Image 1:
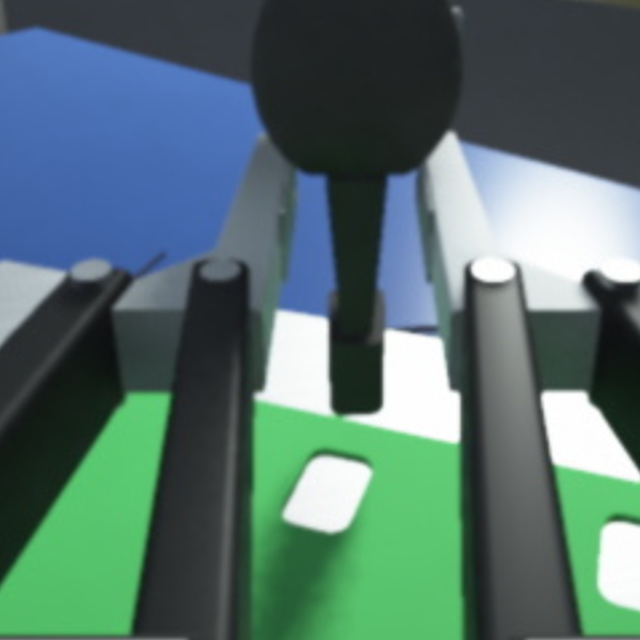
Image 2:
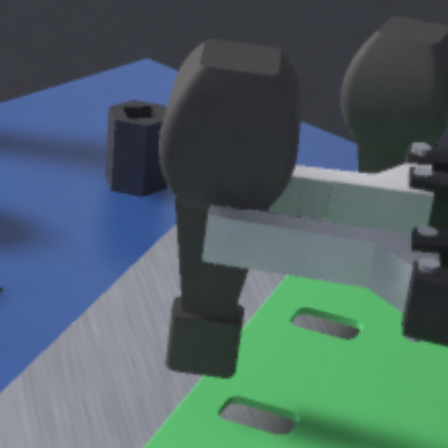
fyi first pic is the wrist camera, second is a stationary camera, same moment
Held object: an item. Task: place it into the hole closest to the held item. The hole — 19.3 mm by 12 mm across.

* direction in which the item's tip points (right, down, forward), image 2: [-0.10, 0.87, 0.49]

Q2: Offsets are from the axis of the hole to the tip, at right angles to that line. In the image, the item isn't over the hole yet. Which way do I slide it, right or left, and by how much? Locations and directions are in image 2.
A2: Right, 15.5 mm

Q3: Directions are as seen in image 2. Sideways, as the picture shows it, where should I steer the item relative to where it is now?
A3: Further right

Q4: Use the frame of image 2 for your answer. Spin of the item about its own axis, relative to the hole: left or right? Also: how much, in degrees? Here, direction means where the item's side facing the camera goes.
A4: right, 18°
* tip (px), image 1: (356, 386)

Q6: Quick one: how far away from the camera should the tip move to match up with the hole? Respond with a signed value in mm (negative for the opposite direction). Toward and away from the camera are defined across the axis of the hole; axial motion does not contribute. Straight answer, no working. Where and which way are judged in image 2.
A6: -5.2

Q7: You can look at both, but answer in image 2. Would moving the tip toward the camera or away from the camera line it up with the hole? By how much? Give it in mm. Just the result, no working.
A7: toward, 5.2 mm
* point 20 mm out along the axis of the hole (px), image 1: (328, 392)

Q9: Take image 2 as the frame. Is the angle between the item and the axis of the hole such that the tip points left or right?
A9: left

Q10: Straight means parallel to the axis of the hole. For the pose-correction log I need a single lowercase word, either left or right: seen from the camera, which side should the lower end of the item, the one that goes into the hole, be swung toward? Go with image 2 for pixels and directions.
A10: right
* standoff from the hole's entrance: 9.8 mm
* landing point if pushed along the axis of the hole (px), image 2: (198, 397)
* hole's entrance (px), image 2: (258, 415)
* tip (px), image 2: (201, 364)
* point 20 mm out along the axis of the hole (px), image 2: (266, 346)
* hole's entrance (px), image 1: (328, 486)
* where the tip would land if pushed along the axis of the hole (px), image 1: (355, 429)
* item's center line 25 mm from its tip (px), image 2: (212, 277)
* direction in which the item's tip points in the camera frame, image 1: [0.00, 0.91, 0.42]

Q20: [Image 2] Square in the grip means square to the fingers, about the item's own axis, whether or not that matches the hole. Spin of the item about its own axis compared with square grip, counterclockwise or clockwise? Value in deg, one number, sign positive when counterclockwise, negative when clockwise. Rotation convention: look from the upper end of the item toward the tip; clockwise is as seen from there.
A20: 0
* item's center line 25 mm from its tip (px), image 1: (356, 270)
